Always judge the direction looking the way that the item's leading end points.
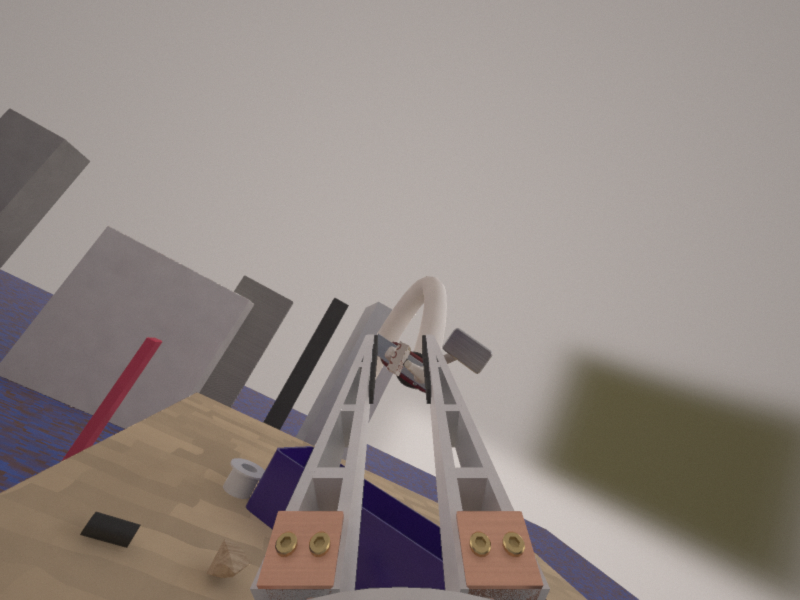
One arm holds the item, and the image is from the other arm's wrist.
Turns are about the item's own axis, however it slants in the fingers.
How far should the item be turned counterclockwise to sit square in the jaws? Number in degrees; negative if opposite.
+9
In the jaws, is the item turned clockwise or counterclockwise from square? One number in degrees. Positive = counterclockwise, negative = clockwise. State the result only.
-9
